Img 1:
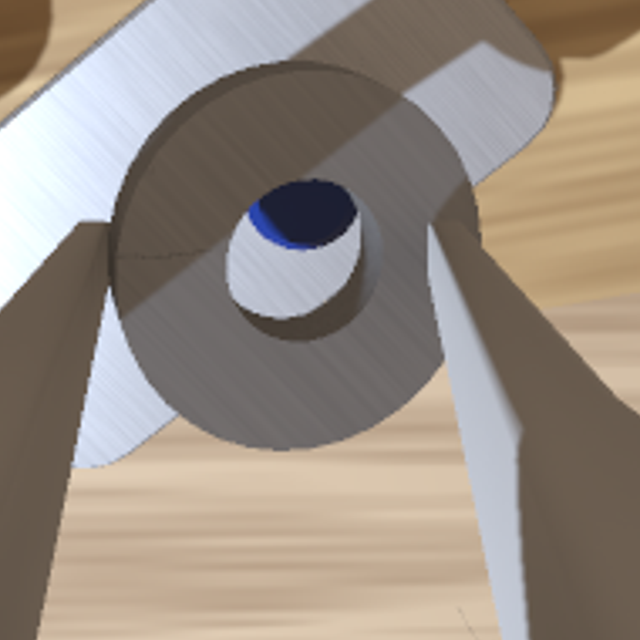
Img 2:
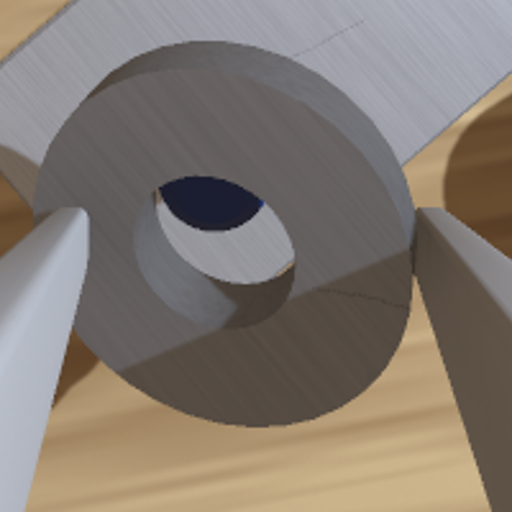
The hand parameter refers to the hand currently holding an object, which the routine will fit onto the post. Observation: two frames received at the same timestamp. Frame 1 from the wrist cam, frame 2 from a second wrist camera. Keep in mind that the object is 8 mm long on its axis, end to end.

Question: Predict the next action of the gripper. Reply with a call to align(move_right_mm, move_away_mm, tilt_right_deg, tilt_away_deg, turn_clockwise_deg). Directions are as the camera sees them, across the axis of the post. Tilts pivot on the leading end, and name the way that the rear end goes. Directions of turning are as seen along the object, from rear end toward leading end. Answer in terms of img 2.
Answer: align(-2.1, 0.1, 15, -11, 0)
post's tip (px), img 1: (302, 203)
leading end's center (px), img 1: (287, 240)
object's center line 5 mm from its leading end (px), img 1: (299, 253)
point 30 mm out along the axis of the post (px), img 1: (310, 335)
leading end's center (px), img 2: (230, 212)
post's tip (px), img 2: (214, 180)
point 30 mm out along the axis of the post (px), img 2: (208, 304)
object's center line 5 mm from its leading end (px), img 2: (218, 238)
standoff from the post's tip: 9.7 mm
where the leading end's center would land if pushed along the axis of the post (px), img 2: (230, 180)
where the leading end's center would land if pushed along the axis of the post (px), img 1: (286, 204)
